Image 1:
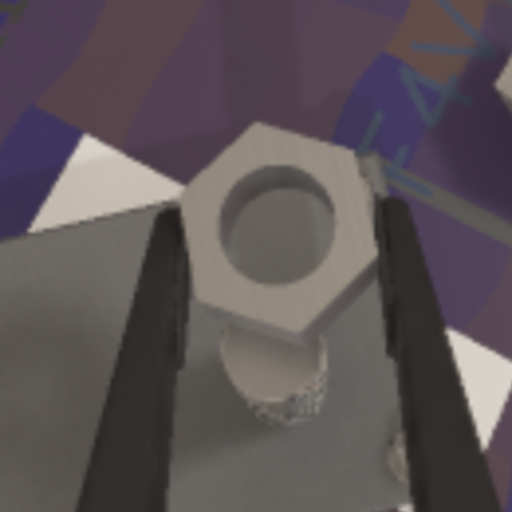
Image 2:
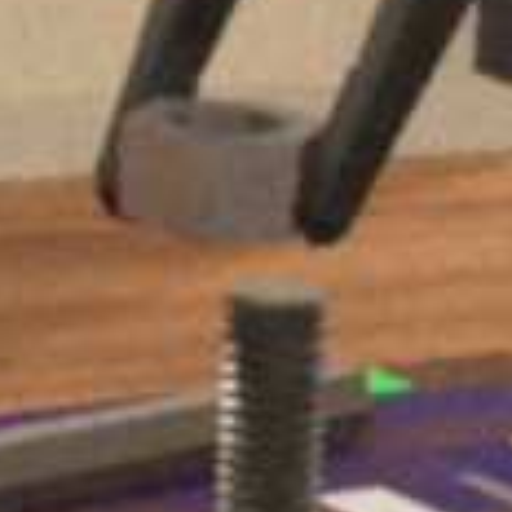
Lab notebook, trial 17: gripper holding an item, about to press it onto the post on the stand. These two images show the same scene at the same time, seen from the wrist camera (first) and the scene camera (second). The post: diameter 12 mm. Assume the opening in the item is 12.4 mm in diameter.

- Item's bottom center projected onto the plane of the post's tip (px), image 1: (288, 258)
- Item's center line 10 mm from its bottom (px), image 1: (277, 224)
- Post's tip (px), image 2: (276, 288)
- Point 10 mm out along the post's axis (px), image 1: (268, 334)
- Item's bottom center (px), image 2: (221, 217)
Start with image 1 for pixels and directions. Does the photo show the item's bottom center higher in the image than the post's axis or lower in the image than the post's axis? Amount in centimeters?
Higher, 0.9 cm
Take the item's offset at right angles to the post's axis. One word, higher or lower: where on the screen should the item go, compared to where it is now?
lower
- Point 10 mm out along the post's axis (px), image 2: (280, 196)
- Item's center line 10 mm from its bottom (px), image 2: (226, 122)
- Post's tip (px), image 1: (272, 345)
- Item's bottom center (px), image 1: (285, 244)
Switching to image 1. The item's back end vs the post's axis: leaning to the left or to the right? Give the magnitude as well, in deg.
Left, 3 deg
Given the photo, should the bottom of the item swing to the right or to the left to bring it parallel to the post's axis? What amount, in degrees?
Left, 3 deg
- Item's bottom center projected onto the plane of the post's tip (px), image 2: (218, 301)
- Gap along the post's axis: 0.9 cm
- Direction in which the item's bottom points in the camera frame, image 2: [-0.07, 0.89, 0.45]
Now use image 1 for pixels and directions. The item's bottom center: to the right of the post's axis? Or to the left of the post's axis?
Right
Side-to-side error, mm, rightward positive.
2 mm
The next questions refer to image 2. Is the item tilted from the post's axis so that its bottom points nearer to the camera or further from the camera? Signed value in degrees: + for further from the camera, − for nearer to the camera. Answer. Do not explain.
3
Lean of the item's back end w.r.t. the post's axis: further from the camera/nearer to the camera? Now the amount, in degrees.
Nearer, 3 deg
